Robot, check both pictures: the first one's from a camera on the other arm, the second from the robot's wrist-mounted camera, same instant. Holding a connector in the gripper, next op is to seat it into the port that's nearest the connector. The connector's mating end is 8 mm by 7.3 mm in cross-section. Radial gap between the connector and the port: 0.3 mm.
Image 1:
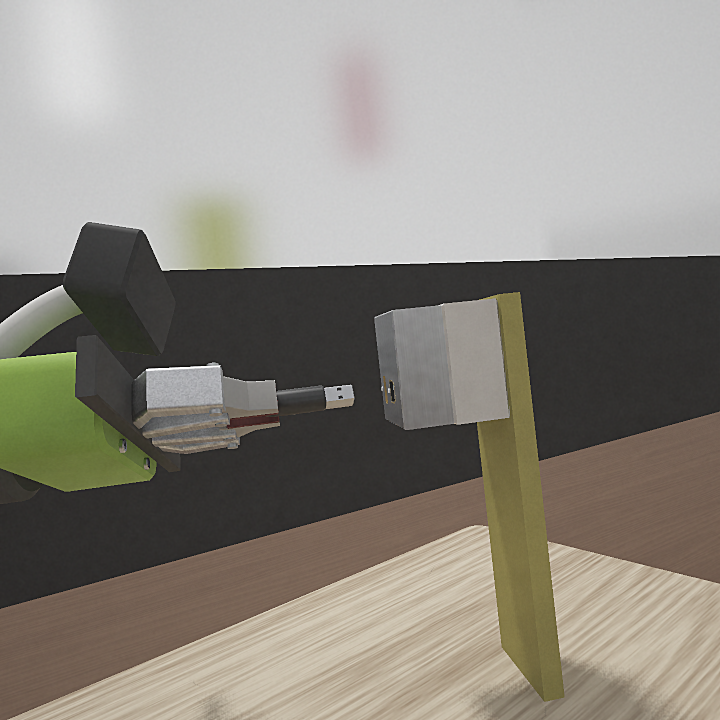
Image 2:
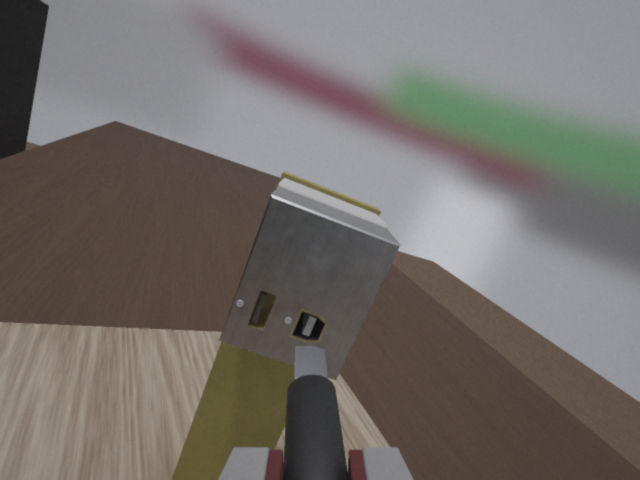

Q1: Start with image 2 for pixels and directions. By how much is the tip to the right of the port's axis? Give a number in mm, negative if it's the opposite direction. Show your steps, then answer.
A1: Tip at (309, 359), port at (309, 327)
Gap along the axis ≈ 17.3 mm
Pushed straight in, it lands at (310, 324)
Its miss has a component of 1.4 px to the right
Scale that way ≈ 3.32 px/mm
Offset = 1.4 / 3.32 = 0.4 mm
Answer: 0.4

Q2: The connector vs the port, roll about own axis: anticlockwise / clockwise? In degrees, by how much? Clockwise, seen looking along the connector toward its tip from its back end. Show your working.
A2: Across its tip, its midline runs from (295, 359) to (324, 358)
Matched to the port, that would run from (296, 354) to (323, 363)
So it's rolled about 21° anticlockwise
Answer: 21° anticlockwise

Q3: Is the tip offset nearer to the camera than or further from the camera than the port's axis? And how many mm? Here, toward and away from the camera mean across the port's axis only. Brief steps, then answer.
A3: Image 2: tip at (309, 359), port at (309, 327)
Image 1: tip at (352, 394), port at (392, 391)
Let g be the gap along the axis, d the offset away from image 2's camera, and s the offset to the right in image 2
s ≈ 0.4 mm
In image 2 it looks 7.7 mm out along the axis: 0.49 g + 0.87 d = 7.7
In image 1 it looks 16.9 mm out along the axis: 0.98 g - 0.05 d - 0.2 s = 16.9
Solving: g = 17.3 mm, d = -0.9 mm
Answer: 0.9 mm nearer

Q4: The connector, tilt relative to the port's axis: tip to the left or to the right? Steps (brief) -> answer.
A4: Tip at (309, 359)
30 mm back along its center line: (315, 468)
If it were straight, that would be at (306, 466)
The difference has a component of 8.5 px to the right
At about 5.95 px/mm, that's 8.5 / 5.95 = 1.4 mm
Its back end leans asin(1.4 / 30) = 3° that way, so its tip points to the left
Answer: Left

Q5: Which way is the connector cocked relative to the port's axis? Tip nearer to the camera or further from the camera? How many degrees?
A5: 1° nearer
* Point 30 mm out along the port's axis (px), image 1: (322, 400)
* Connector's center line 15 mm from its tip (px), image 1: (316, 398)
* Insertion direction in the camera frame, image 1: [0.98, -0.11, 0.16]
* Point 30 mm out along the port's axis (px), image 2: (306, 398)
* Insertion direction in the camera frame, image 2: [0.00, -0.26, 0.97]
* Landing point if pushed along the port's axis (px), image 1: (392, 389)
